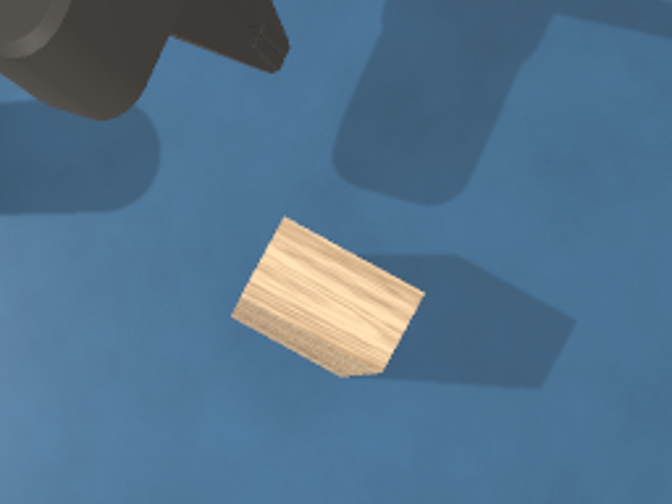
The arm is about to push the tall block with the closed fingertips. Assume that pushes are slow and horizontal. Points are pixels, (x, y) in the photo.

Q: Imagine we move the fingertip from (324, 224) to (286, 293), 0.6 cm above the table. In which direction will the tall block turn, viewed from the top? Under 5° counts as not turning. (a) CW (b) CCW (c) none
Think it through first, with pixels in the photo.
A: In the photo, it goes mostly down.
The center of mass is at (315, 306). Projected to the push's height, it's at (303, 314).
The push's line passes left of the center of mass.
Pushing down, left of the center of mass, turns it counterclockwise.
Answer: b
